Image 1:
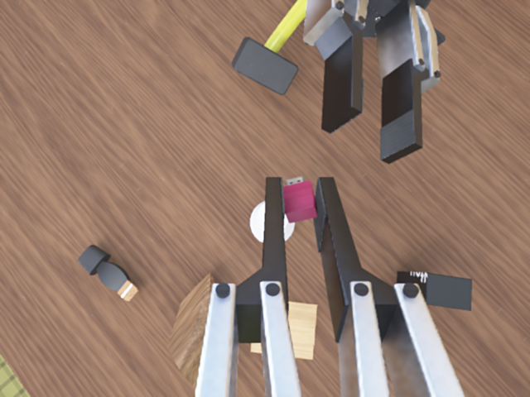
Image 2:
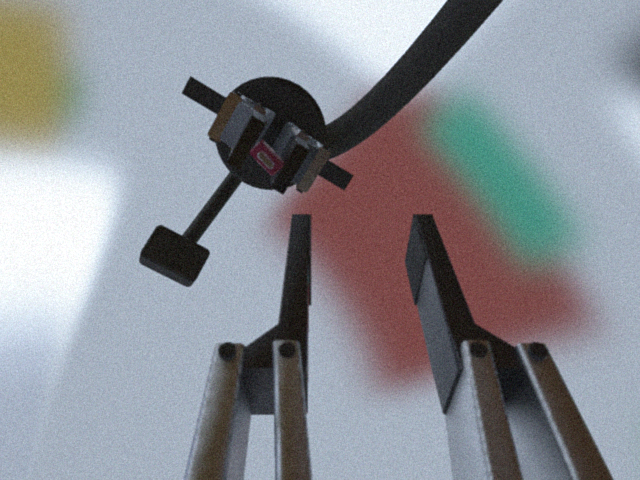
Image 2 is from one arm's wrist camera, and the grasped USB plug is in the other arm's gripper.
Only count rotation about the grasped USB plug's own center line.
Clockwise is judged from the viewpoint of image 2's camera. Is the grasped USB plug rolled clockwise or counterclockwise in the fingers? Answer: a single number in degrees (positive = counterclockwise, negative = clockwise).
-15.7

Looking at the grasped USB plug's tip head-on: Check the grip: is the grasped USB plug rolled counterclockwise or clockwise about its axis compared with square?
Clockwise

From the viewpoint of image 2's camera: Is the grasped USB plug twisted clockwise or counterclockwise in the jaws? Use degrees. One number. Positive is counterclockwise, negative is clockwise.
-15.7

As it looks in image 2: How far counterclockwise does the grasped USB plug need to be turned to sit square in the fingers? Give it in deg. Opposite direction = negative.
15.7
